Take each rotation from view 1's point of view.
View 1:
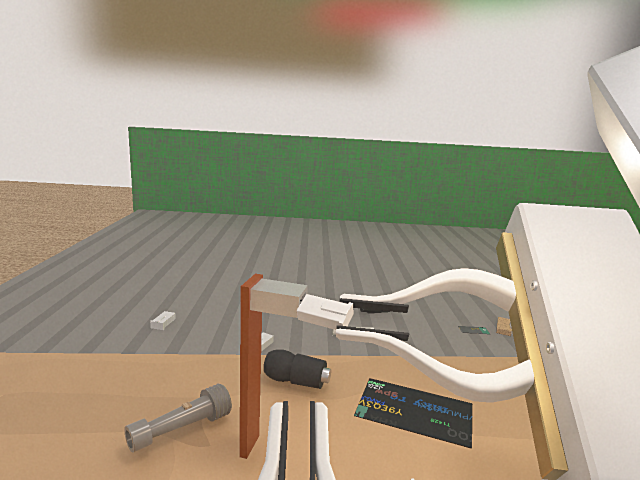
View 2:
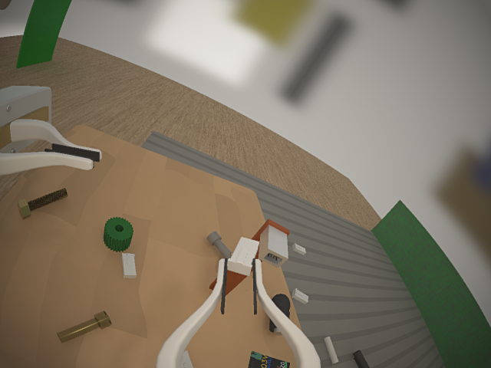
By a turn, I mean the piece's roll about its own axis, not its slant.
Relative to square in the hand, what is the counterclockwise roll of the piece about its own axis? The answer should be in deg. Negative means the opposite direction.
-8
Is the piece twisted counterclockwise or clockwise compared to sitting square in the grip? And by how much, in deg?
Clockwise, 8°
